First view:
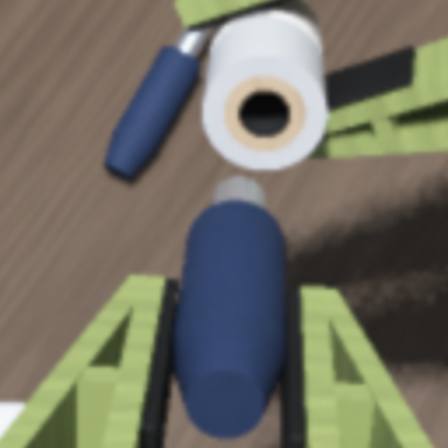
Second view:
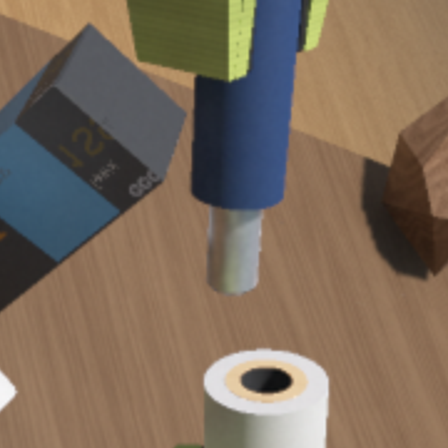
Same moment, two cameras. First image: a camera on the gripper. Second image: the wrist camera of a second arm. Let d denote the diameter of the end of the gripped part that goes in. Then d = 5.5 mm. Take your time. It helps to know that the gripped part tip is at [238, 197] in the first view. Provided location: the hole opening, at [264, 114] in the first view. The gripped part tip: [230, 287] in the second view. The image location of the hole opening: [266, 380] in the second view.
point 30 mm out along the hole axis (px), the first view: [260, 254]
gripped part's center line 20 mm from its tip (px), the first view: [232, 289]
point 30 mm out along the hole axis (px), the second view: [273, 105]
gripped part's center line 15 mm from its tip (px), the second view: [239, 155]
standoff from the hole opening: 8.7 mm
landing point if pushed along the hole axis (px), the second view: [230, 358]
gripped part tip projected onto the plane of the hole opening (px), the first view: [241, 160]
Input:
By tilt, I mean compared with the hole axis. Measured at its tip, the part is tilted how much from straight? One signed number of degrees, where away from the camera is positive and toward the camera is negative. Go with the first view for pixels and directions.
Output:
+3°
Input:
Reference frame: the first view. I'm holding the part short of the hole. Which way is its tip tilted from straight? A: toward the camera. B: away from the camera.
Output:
B
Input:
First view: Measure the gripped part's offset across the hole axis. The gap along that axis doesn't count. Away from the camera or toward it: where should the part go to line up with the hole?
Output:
Toward it
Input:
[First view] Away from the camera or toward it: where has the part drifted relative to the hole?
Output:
Away from it
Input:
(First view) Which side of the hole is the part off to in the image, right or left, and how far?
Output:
Left, 2.3 mm
